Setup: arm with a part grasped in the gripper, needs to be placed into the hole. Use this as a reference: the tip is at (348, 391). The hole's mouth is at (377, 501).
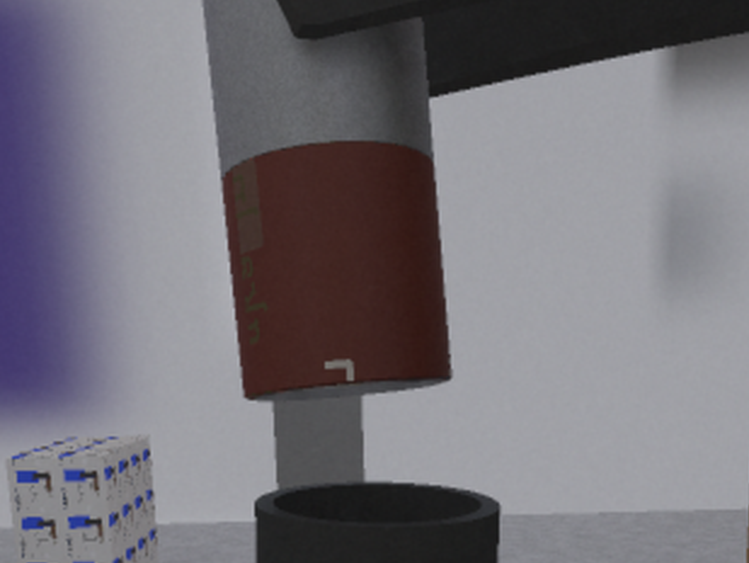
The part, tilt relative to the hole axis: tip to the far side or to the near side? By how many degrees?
near side, 7°

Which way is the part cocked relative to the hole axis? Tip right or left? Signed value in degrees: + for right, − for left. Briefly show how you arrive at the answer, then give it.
Tip at (348, 391)
30 mm back along its center line: (319, 83)
If it were straight, that would be at (350, 70)
The difference has a component of 32.2 px left
At about 10.41 px/mm, that's 32.2 / 10.41 = 3.1 mm
Its tail end leans asin(3.1 / 30) = 6° that way, so its tip points right
So: 6

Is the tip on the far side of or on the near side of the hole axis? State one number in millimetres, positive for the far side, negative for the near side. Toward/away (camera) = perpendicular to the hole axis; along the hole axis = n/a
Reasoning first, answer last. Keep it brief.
Tip at (348, 391), hole at (377, 501)
Gap along the axis ≈ 11.4 mm
Pushed straight in, it lands at (347, 503)
Its miss has a component of 1.9 px to the near side
Scale that way ≈ 1.76 px/mm
Offset = 1.9 / 1.76 = 1.1 mm
So: -1.1
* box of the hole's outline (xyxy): [273, 484, 481, 522]
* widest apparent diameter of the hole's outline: 208 px
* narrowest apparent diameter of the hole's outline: 38 px
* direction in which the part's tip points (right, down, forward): [0.09, 0.99, 0.09]
